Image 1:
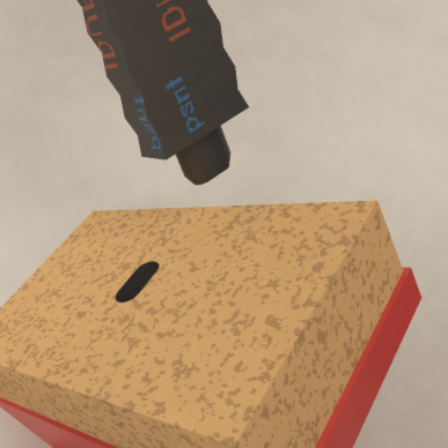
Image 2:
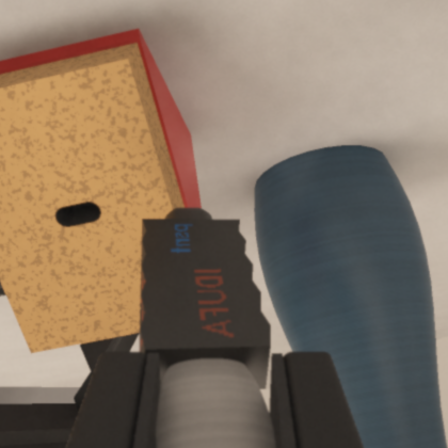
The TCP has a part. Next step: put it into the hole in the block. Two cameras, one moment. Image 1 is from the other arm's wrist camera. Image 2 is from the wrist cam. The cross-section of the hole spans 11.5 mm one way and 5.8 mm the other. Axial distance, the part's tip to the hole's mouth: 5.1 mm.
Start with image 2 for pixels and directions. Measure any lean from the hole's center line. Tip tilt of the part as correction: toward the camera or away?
As correction, the tip should be tilted 2° toward the camera.
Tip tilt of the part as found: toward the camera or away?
As found, the tip is tilted 2° away from the camera.
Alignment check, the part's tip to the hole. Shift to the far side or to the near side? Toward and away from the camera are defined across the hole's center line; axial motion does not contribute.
Far side
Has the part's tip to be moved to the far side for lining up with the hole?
Yes
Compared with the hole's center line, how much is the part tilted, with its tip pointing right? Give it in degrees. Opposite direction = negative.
-6
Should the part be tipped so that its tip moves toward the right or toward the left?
Its tip should move toward the right.
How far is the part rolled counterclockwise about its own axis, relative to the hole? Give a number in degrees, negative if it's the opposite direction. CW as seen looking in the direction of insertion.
-17
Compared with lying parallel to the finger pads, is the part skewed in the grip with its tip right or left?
Left
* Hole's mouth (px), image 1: (137, 281)
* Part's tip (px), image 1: (211, 174)
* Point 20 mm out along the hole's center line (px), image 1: (84, 198)
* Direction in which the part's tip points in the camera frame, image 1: [0.41, 0.83, 0.39]
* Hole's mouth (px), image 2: (78, 214)
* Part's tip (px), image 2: (187, 215)
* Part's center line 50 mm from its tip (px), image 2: (208, 378)
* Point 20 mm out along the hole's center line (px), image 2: (56, 262)
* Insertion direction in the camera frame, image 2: [0.00, -0.33, 0.94]
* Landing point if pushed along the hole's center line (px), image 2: (188, 204)
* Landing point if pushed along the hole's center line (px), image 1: (221, 194)
